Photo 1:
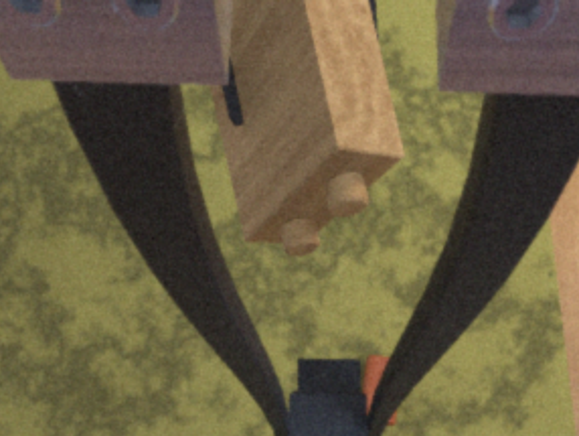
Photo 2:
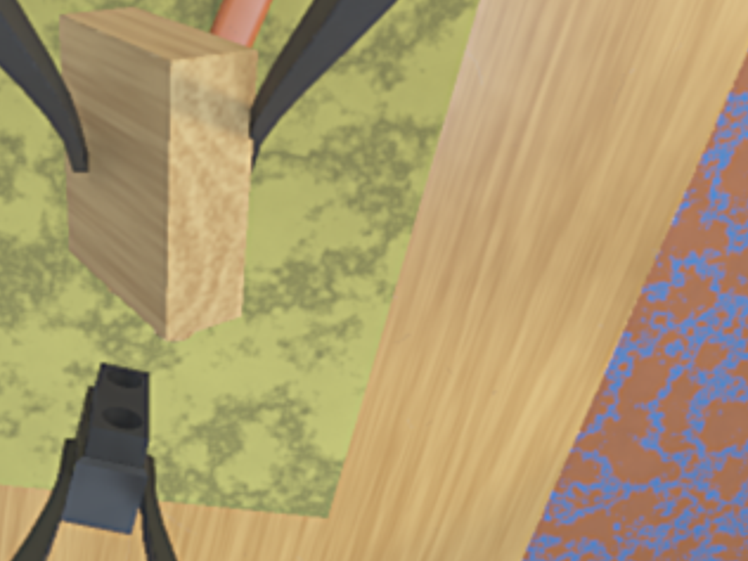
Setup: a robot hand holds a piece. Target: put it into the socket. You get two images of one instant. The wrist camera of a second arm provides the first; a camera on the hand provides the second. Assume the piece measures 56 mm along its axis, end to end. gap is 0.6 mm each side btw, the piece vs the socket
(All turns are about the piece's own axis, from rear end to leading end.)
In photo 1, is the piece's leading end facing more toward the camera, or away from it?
toward
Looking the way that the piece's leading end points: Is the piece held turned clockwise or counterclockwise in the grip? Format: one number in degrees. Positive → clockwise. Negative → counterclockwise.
-32
